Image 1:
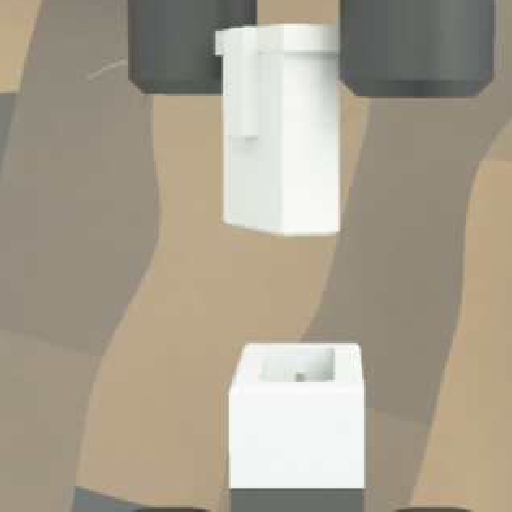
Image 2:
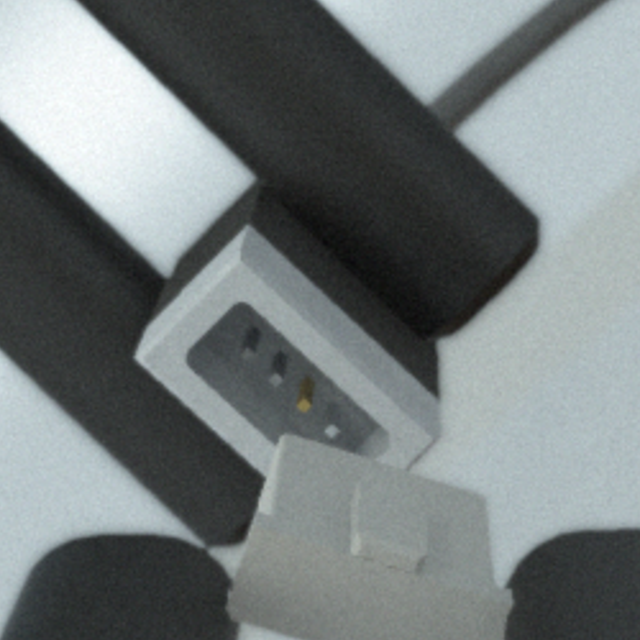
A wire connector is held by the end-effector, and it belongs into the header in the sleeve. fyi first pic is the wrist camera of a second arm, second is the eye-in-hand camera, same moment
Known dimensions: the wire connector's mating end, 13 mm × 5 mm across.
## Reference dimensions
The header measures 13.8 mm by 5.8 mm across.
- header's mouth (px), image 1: (299, 363)
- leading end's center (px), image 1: (278, 228)
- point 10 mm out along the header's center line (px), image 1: (298, 238)
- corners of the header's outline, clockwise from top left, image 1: (266, 347), (335, 347), (335, 381), (258, 381)
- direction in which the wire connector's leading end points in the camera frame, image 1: [0.00, 0.99, 0.13]
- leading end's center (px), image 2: (373, 499)
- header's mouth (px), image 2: (288, 399)
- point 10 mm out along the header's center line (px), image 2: (279, 451)
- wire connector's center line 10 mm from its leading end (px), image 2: (370, 564)
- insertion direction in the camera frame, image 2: [-0.01, -0.22, 0.97]
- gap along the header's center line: 0.0101 m
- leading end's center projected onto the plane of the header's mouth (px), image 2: (376, 443)
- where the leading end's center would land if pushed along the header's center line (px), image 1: (279, 348)
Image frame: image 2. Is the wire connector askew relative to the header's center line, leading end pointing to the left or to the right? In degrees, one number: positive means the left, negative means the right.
0
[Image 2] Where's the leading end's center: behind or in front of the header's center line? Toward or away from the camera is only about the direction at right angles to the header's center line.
behind
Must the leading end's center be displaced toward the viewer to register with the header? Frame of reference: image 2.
yes
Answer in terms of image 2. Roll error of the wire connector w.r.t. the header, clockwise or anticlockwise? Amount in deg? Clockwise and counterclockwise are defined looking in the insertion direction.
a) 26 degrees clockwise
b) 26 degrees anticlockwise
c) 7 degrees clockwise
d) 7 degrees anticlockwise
b
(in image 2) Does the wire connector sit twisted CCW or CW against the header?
It sits twisted 26° CCW.
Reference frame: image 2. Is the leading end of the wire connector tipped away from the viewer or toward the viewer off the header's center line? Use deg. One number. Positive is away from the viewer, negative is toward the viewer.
-1
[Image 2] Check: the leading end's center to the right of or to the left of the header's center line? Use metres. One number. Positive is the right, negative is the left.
0.0059
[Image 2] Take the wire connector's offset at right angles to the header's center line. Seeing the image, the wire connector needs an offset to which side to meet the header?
The left
